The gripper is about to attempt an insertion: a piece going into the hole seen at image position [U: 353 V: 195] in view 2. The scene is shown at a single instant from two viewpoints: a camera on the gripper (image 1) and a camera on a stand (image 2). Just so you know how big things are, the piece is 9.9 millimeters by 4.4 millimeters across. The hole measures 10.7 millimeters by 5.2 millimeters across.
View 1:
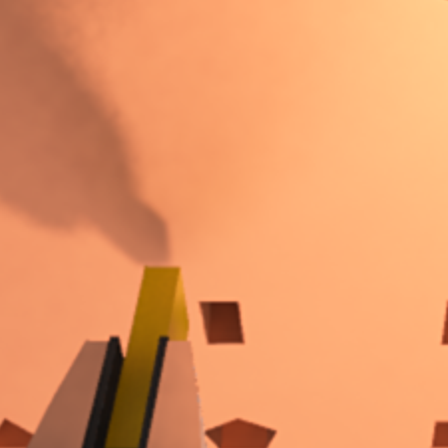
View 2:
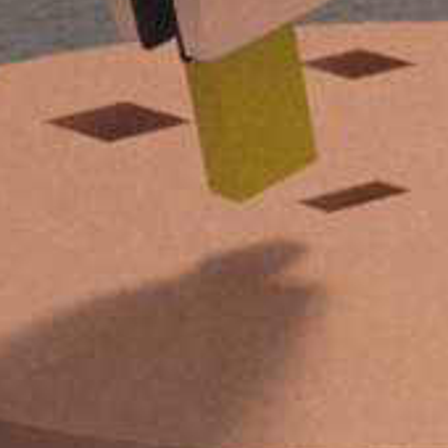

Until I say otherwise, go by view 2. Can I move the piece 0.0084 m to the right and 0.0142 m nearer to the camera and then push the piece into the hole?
Not yet. That move goes the wrong way. Swing the piece's tail end 8.7 degrees to the right and 9.7 degrees further from the camera, pivoting on its tip. Move the piece 0.0084 m to the right and 0.0142 m further from the camera. Then push it straight in.
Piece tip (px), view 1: (167,296)
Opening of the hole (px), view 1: (222,323)
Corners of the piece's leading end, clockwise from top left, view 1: (144,266), (180,266), (189,325), (155,325)
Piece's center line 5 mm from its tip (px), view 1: (162,323)
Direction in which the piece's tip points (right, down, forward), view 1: [-0.01, -0.73, 0.69]
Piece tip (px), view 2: (264,176)
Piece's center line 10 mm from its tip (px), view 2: (245,79)
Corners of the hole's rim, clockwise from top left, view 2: (294,201), (376,179), (411,189), (329,212)
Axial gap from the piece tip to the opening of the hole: 0.0063 m
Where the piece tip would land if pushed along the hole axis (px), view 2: (265,240)
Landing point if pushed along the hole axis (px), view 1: (171,256)

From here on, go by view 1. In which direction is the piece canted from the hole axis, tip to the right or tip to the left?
Right

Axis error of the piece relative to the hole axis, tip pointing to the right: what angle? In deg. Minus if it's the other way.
3.5
